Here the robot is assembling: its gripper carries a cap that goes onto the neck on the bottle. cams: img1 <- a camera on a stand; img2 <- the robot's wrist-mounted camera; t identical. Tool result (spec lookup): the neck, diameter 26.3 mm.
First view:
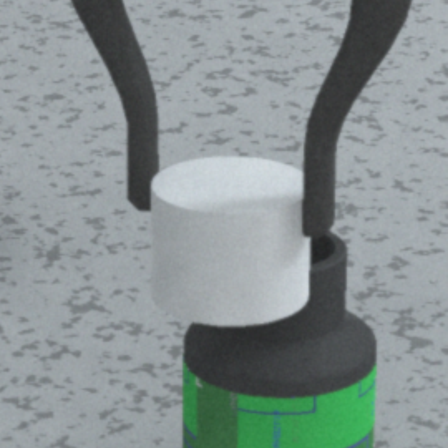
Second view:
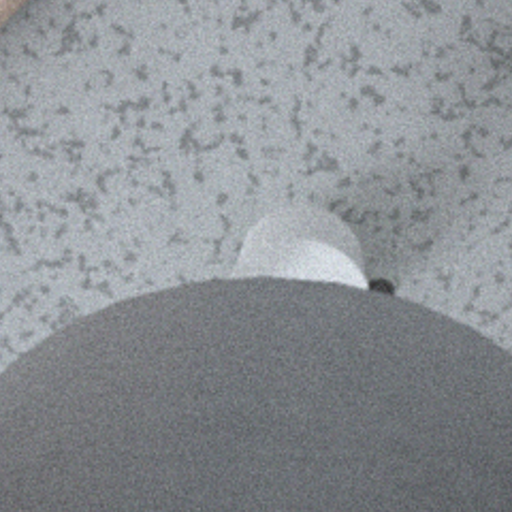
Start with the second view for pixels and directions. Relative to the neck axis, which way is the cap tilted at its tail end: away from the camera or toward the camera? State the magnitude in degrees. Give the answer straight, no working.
Away, 1 deg
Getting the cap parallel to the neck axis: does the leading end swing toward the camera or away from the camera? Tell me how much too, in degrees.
Away, 1 deg
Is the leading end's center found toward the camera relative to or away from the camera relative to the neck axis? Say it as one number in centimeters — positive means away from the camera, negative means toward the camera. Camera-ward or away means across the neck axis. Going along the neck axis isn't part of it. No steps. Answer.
-2.77
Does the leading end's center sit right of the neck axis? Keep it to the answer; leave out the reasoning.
No
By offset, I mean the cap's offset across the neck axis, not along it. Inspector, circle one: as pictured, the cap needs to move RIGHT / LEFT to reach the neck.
Right
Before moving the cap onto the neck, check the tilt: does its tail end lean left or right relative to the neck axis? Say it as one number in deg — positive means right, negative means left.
0
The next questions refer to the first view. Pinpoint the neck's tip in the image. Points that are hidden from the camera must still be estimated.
[281, 246]
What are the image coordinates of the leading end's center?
[229, 295]
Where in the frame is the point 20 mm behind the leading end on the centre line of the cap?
[230, 199]
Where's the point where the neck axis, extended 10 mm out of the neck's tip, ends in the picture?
[282, 200]
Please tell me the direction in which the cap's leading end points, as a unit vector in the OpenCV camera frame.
[0.04, 0.91, 0.42]
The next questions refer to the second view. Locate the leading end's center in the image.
[301, 262]
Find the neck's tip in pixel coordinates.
[301, 357]
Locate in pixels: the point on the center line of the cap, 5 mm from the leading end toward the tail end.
[300, 270]
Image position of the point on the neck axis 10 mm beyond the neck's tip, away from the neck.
[300, 378]
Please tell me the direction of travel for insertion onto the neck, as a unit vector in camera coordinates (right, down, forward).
[0.00, -0.37, 0.93]
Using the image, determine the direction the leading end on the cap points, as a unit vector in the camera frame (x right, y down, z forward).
[-0.01, -0.39, 0.92]
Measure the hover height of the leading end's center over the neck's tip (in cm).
0.08 cm
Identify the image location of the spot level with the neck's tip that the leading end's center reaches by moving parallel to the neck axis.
[301, 261]
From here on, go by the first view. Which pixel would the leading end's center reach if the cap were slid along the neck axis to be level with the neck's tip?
[229, 299]
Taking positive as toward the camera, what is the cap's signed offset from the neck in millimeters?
+25.9 mm
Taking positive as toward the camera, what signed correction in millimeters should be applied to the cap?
-25.9 mm
